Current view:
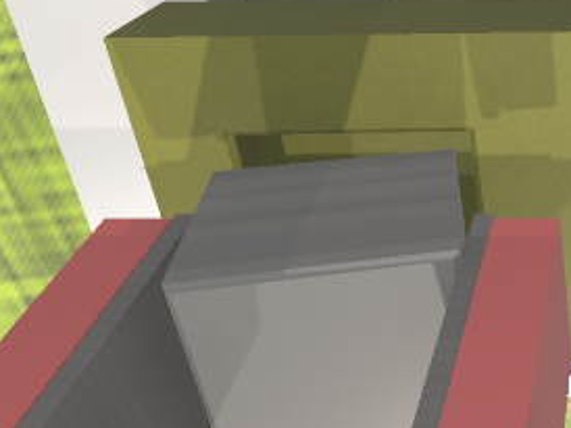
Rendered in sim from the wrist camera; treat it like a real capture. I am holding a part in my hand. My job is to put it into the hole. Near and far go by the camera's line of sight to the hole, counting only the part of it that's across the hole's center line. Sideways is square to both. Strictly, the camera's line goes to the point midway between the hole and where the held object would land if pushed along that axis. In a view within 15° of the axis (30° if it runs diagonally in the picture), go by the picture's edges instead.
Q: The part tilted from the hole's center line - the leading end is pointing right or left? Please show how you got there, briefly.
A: Leading end at (357, 253)
20 mm back along its center line: (342, 366)
If it were straight, that would be at (301, 366)
The difference has a component of 36.9 px right
At about 11.17 px/mm, that's 36.9 / 11.17 = 3.3 mm
Its rear end leans asin(3.3 / 20) = 9° that way, so its leading end points left
Answer: Left
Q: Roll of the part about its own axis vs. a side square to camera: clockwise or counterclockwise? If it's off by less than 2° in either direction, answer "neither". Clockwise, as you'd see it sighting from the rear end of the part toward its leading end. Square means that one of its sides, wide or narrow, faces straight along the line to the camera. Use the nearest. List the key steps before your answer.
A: Across its leading end, its midline runs from (249, 265) to (461, 241)
Square to the camera, that would run from (246, 241) to (460, 264)
So it's rolled about 16° counterclockwise
Answer: Counterclockwise
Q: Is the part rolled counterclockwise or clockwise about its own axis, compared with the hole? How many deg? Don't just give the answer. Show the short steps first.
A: Across its leading end, its midline runs from (249, 265) to (461, 241)
Matched to the hole, that would run from (249, 265) to (461, 241)
So it's rolled about 0°
Answer: 0°
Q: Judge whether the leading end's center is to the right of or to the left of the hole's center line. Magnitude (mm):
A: Left, 0.4 mm
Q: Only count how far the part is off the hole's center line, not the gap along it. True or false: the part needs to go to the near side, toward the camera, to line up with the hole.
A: False
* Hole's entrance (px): (369, 236)
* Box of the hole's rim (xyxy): [231, 133, 490, 328]
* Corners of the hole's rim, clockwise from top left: (231, 137), (468, 133), (490, 322), (282, 328)
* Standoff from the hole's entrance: 5.0 mm
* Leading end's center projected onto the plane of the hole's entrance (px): (368, 231)
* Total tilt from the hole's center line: 10°
